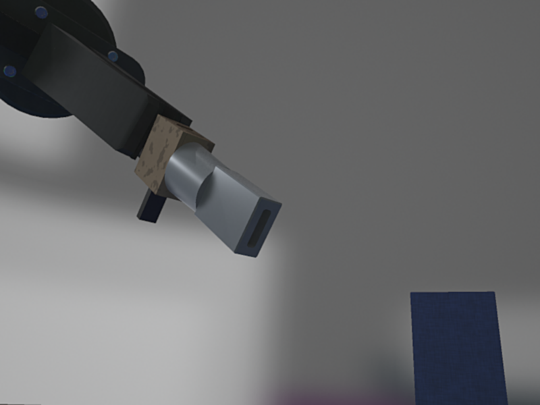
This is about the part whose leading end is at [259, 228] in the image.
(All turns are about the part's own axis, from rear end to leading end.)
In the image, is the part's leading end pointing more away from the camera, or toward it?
Toward

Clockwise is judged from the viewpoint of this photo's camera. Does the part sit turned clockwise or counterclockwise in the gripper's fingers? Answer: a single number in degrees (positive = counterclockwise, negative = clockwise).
7
